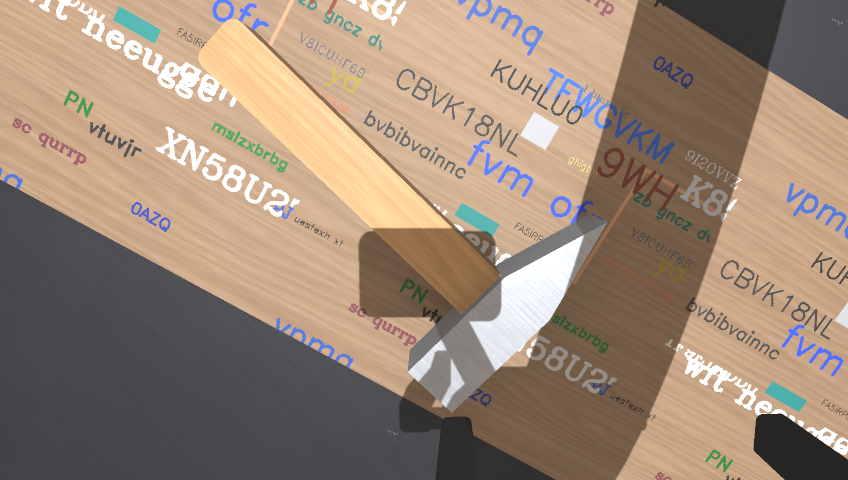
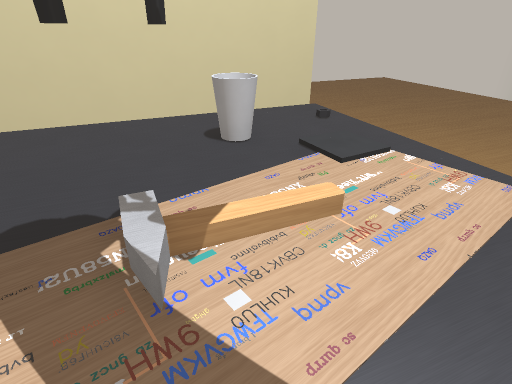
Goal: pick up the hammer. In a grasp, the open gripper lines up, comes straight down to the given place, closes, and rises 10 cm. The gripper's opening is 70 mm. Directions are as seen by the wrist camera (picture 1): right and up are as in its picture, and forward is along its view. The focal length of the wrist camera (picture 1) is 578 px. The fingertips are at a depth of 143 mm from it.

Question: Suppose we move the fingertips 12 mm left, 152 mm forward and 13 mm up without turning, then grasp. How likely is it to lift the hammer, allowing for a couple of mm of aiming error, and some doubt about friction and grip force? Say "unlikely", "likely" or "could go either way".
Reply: could go either way
